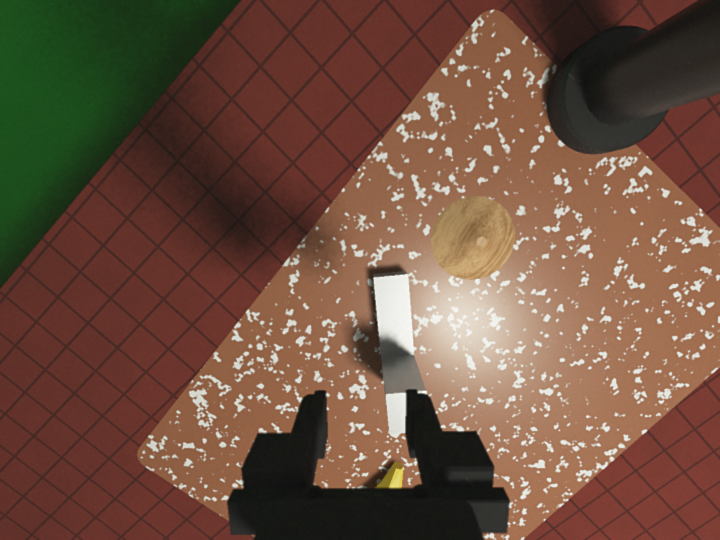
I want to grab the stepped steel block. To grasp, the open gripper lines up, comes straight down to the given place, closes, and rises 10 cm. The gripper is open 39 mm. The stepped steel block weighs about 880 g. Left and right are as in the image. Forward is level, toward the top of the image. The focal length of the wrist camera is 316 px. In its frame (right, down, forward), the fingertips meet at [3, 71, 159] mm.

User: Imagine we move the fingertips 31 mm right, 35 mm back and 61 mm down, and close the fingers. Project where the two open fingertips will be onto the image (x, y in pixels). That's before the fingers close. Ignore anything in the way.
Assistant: [381, 403] and [436, 402]

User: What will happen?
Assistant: The fingers miss it, and close on air.
